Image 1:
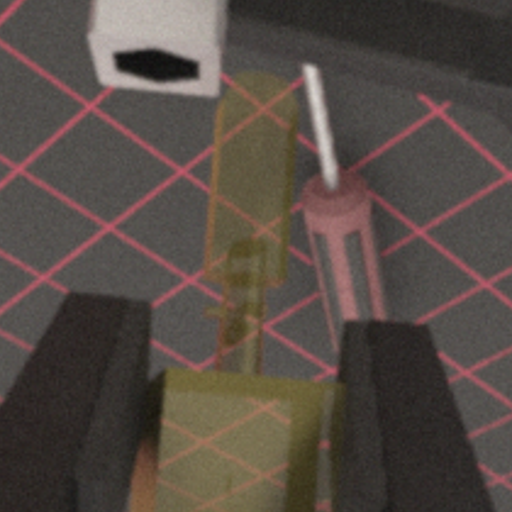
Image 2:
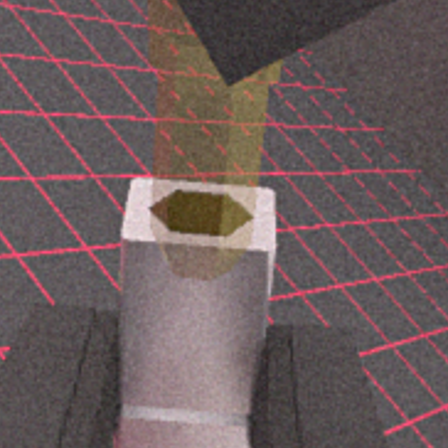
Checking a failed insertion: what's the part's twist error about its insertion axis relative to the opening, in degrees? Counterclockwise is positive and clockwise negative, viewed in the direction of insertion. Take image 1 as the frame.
-9°
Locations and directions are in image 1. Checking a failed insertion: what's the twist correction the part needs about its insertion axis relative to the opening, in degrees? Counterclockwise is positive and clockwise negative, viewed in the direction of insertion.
9°
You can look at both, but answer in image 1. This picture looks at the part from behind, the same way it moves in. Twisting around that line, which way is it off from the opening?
Clockwise.
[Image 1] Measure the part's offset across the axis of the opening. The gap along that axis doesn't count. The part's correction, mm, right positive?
-9.8 mm
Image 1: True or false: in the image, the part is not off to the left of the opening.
True
